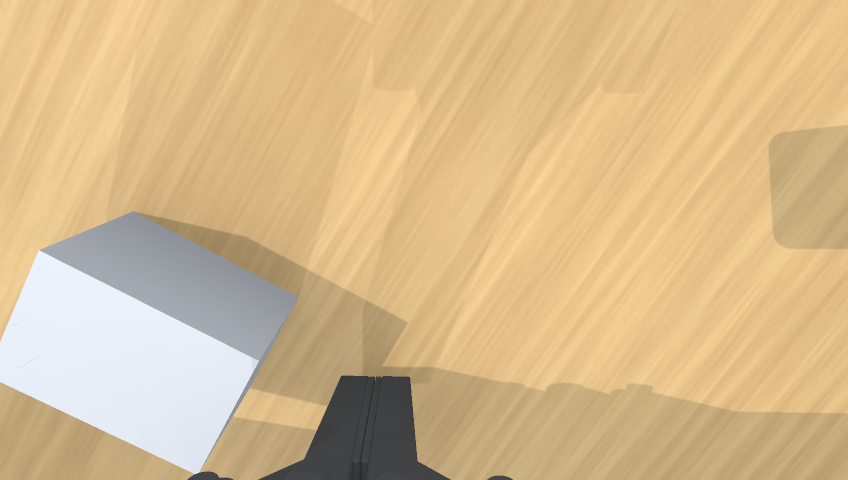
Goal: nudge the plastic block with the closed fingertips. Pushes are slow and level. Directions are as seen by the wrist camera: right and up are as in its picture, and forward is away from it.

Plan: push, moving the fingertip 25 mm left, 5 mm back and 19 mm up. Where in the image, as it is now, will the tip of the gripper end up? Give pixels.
(254, 325)

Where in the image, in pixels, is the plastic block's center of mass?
(162, 331)

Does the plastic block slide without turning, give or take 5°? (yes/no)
no

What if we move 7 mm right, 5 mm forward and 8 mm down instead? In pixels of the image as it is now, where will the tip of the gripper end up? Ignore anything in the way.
(411, 444)
